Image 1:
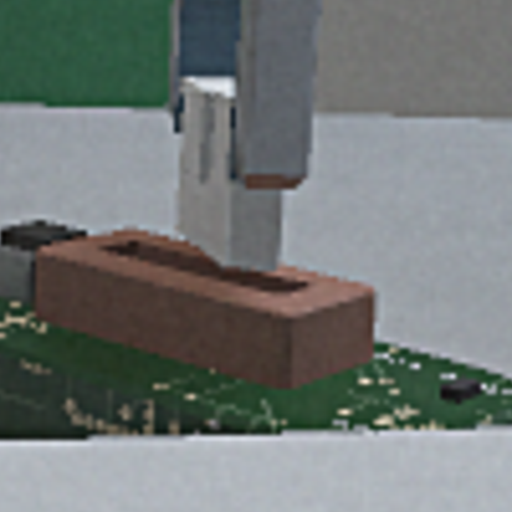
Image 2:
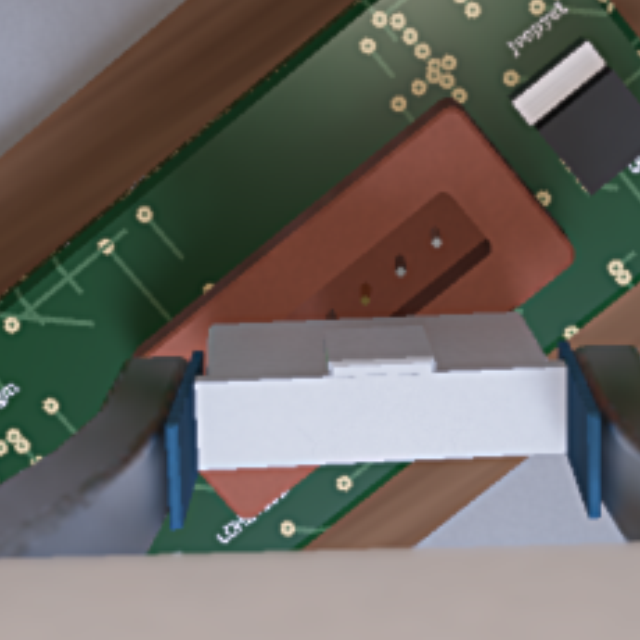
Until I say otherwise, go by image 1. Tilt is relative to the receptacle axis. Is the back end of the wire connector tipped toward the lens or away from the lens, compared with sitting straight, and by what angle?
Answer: Away from the lens, 5°
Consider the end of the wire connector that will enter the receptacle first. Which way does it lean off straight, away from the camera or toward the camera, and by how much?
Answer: Toward the camera, 5°
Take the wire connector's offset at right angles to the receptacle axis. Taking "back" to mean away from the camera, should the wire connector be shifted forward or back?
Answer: forward
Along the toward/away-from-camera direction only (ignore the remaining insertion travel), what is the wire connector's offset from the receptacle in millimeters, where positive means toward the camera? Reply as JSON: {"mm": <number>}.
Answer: {"mm": -2.3}
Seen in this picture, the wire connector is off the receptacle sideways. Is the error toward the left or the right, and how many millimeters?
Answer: Toward the right, 2.4 mm
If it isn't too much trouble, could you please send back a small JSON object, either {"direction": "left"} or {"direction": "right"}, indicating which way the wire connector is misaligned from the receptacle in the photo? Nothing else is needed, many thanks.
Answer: {"direction": "right"}
